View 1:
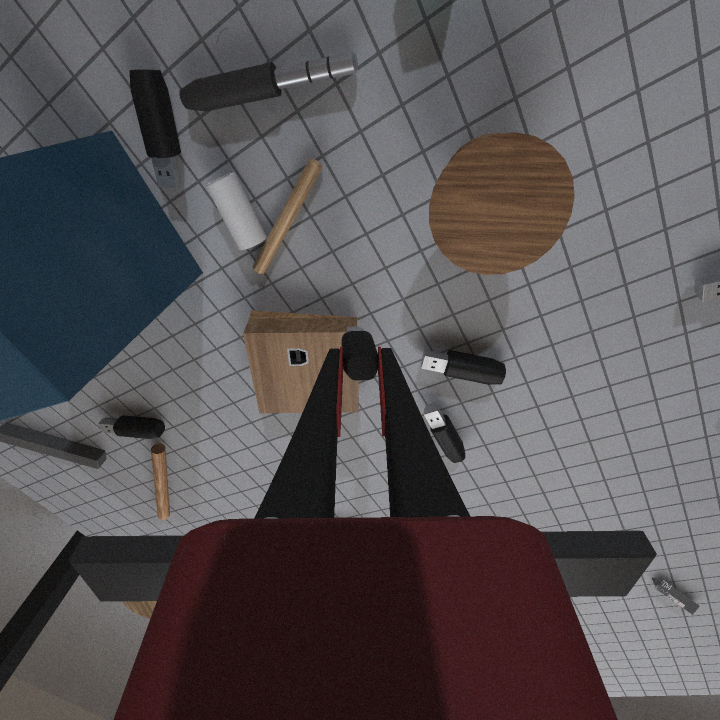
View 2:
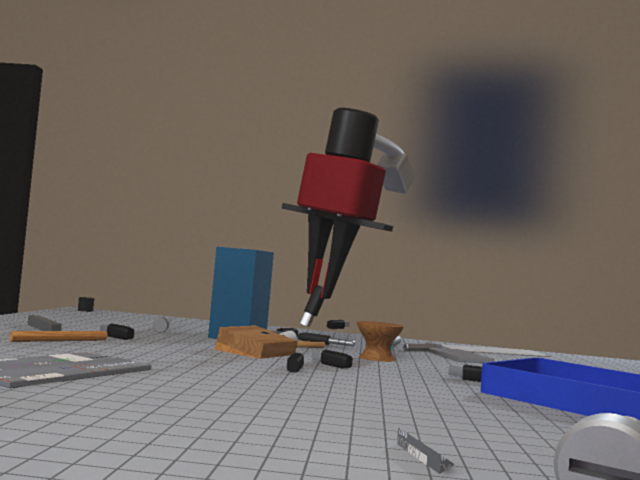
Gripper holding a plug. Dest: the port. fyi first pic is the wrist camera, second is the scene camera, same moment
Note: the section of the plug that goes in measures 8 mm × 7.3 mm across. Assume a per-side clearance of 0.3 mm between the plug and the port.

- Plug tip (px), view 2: [305, 325]
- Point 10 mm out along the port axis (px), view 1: [295, 369]
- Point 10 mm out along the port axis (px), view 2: [267, 322]
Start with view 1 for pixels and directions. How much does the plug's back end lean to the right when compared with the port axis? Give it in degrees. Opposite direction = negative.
1
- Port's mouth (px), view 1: [298, 357]
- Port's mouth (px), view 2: [265, 332]
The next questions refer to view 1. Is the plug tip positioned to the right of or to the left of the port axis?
Right
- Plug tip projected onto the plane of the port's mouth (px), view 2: [302, 340]
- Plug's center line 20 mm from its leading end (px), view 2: [313, 306]
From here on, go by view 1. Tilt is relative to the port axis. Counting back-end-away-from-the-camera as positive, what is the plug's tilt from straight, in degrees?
-16 degrees
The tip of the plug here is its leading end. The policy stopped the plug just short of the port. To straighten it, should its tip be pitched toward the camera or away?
Its tip should be pitched toward the camera.
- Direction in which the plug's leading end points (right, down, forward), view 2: [-0.40, 0.90, -0.15]
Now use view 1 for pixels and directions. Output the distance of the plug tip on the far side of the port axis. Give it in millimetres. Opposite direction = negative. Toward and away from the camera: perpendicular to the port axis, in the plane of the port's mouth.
-25.8
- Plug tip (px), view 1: [355, 335]
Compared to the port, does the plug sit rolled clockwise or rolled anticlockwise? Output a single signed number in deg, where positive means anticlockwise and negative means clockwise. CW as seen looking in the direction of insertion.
0
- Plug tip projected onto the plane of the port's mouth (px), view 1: [355, 318]
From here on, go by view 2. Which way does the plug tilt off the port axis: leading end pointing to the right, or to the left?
Left
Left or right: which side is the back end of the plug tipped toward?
Right
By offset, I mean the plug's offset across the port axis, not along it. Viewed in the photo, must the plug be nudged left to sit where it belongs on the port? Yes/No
Yes
